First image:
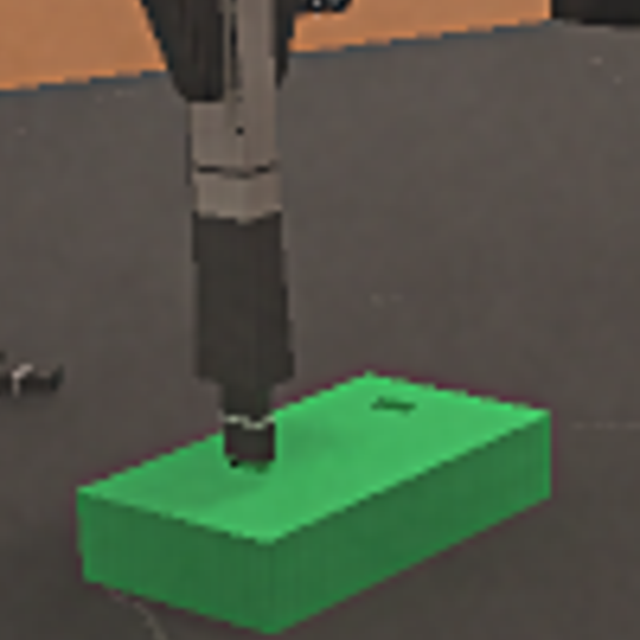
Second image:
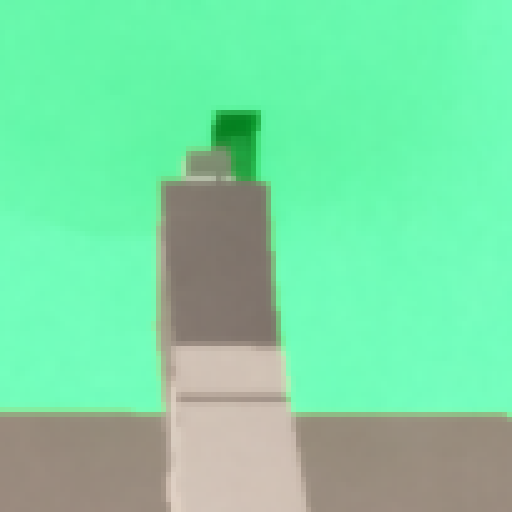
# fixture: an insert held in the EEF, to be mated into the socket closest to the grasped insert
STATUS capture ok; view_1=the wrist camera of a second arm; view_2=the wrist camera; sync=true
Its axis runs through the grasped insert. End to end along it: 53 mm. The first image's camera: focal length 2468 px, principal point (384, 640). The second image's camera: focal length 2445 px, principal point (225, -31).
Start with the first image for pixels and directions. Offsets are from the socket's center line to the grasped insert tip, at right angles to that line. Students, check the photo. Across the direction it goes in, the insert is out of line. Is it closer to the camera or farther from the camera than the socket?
Closer
